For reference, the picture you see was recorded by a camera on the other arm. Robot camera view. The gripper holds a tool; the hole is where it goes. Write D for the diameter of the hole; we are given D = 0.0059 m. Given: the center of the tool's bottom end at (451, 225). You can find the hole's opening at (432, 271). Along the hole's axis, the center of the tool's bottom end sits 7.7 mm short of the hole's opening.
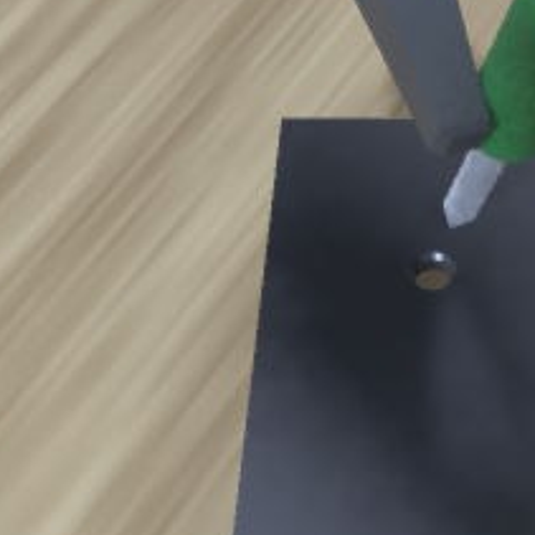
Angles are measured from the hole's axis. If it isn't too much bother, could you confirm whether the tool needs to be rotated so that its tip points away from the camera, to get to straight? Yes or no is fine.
No
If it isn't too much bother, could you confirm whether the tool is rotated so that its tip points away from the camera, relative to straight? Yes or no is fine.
Yes
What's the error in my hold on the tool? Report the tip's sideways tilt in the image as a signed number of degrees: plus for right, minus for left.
-11°
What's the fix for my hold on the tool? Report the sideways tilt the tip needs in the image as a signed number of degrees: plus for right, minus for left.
11°
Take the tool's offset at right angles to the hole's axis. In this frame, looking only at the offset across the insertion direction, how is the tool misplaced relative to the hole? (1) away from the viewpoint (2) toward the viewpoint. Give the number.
1
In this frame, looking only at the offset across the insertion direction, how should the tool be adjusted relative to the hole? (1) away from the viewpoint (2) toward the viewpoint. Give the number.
2
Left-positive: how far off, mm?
-2.9 mm
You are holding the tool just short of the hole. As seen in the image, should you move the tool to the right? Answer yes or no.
No
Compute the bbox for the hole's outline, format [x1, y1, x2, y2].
[413, 256, 451, 285]
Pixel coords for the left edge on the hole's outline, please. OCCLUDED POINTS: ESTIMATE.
(413, 271)
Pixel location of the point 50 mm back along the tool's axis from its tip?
(524, 88)
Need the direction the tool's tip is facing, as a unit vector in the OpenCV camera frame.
[-0.23, 0.42, 0.88]
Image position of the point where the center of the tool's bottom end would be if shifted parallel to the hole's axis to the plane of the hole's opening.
(451, 258)
